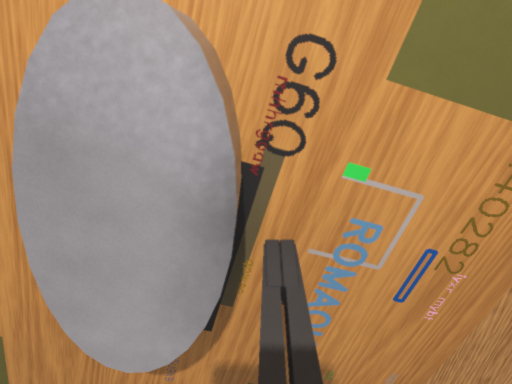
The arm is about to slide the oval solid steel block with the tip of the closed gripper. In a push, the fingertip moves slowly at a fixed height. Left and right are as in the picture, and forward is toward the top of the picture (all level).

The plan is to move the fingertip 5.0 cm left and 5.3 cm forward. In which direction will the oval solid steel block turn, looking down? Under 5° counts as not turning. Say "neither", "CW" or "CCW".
CCW

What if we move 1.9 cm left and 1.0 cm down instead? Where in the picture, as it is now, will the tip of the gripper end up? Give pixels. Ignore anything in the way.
(236, 236)

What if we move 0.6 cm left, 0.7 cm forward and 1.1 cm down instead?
(264, 222)

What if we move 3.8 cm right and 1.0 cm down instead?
(357, 237)

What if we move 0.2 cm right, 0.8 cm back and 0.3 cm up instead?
(282, 269)

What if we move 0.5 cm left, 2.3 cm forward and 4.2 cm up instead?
(274, 276)

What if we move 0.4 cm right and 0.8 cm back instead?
(287, 263)

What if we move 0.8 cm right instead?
(296, 249)
